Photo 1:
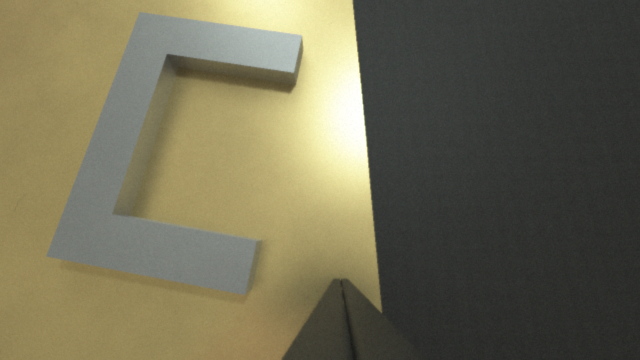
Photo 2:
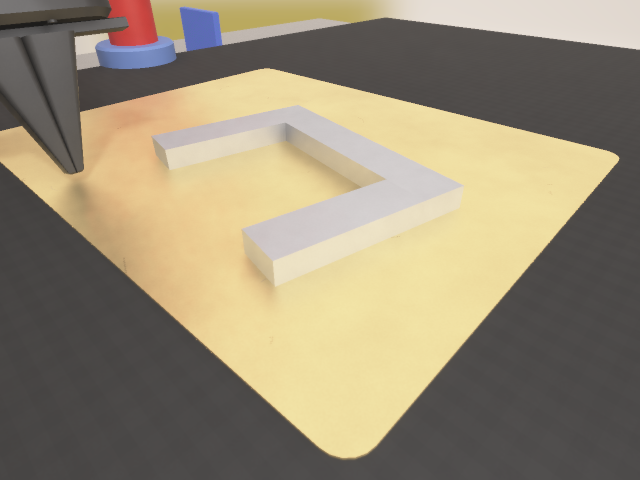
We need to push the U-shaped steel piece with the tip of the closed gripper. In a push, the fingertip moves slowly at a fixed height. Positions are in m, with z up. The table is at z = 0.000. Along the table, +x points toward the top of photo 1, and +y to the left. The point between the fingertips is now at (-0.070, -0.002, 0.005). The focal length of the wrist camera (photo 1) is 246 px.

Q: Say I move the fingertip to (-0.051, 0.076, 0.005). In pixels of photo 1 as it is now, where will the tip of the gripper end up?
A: (208, 253)

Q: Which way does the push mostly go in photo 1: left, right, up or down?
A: left

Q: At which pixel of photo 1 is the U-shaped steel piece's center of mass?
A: (170, 136)

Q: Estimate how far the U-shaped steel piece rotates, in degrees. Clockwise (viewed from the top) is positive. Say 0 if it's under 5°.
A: 13
